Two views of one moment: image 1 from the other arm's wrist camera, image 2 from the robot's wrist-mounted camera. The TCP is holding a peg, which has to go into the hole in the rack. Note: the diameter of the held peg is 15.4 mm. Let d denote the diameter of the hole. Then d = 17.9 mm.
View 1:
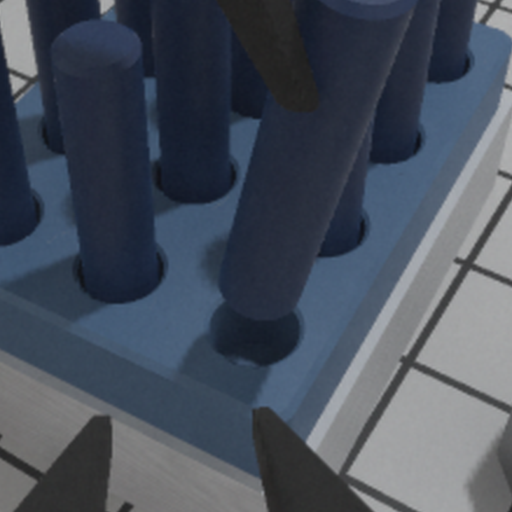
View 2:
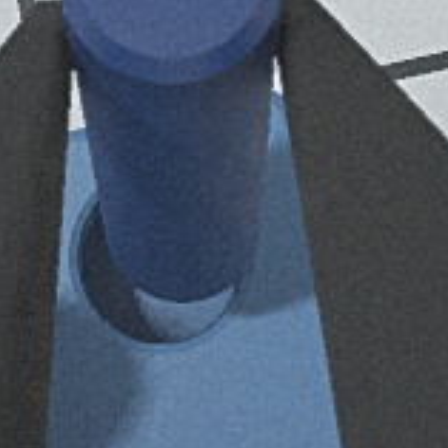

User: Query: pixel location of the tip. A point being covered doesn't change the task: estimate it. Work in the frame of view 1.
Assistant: [258, 287]

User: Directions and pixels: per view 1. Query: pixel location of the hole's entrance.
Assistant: [254, 325]

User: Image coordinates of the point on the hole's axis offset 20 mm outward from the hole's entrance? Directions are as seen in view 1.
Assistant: [256, 259]

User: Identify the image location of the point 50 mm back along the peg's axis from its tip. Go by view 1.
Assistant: [319, 105]

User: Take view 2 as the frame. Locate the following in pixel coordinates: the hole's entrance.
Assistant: [161, 256]

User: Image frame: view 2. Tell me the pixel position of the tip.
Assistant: [182, 226]

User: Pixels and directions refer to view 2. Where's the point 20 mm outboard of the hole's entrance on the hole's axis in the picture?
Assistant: [162, 251]

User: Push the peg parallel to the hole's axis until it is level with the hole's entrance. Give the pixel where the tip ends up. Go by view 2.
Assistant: [180, 232]

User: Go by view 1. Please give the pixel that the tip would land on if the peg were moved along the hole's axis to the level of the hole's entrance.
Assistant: [257, 339]

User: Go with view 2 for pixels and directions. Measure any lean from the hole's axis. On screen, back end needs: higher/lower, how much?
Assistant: Lower, 11°

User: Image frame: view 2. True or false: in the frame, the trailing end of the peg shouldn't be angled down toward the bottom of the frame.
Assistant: False

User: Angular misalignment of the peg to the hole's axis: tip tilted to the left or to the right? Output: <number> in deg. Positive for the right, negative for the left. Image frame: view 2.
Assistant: 1

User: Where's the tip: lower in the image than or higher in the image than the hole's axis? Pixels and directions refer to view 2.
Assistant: higher

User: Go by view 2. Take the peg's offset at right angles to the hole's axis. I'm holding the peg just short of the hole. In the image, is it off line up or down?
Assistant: up

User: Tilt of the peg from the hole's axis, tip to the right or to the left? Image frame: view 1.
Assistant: left
